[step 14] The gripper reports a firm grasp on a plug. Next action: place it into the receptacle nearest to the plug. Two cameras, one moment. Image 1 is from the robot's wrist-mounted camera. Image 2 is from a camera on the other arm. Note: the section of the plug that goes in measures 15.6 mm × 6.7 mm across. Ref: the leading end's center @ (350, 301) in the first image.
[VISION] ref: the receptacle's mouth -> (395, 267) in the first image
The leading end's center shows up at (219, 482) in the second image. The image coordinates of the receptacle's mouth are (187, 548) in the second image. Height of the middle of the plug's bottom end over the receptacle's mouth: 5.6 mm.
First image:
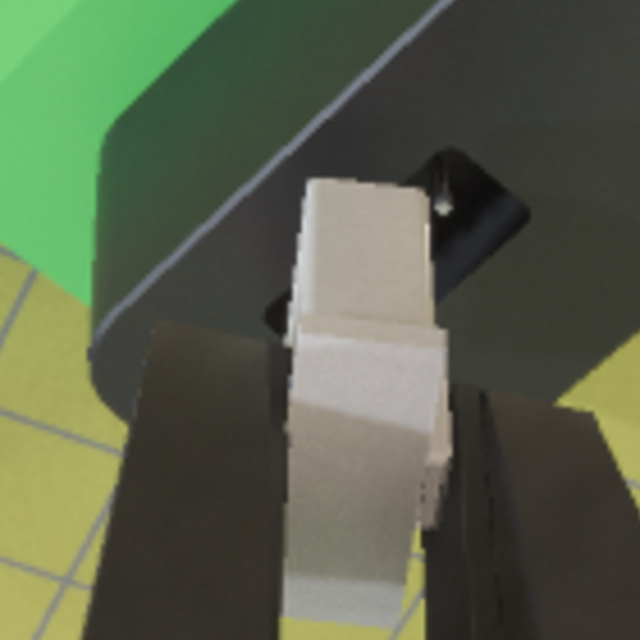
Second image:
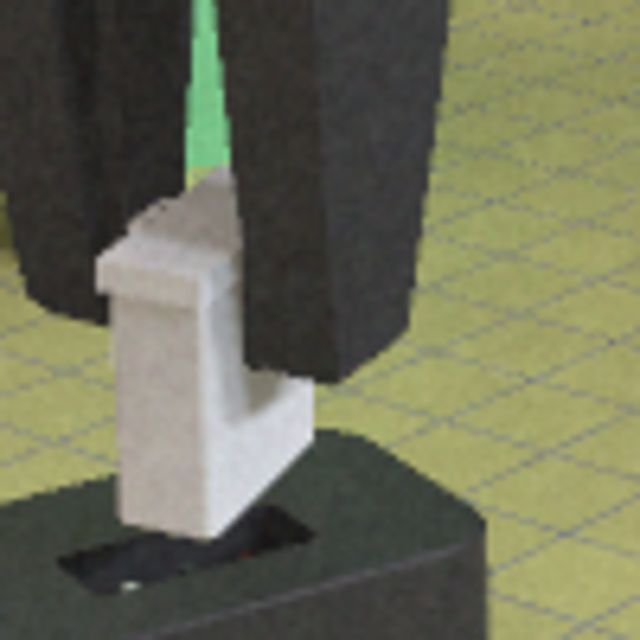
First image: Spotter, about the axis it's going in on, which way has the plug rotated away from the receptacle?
Counterclockwise
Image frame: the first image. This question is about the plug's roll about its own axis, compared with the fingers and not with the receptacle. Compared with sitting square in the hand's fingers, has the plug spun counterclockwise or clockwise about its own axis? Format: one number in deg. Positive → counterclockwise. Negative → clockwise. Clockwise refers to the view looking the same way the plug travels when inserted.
6.7
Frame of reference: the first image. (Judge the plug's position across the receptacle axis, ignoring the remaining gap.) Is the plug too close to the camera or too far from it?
Too close
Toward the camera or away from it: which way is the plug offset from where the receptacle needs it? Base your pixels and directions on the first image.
Toward
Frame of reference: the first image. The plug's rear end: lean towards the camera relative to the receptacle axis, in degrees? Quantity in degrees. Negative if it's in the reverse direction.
3.5
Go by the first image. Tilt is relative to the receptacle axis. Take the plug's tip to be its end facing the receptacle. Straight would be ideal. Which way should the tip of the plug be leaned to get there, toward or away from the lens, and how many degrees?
Toward the lens, 3.5°
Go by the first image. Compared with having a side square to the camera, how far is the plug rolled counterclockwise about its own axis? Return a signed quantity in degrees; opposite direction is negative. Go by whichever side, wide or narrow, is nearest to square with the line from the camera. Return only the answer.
-7.4
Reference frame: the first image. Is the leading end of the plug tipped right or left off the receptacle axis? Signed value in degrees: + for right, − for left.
3.3
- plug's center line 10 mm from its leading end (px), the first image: (350, 395)
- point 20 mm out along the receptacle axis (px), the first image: (426, 471)
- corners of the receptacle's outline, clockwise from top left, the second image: (50, 559), (270, 501), (322, 537), (97, 599)
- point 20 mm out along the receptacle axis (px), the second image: (165, 264)
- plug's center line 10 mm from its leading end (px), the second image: (215, 343)
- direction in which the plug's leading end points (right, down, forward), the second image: [-0.04, 0.89, 0.45]
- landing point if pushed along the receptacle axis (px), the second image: (224, 559)
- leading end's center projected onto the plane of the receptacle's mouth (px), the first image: (344, 250)
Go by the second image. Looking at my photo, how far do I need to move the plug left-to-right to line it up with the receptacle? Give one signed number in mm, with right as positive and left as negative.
-2 mm
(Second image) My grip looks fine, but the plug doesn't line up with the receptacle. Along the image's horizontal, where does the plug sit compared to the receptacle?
To the right of it.
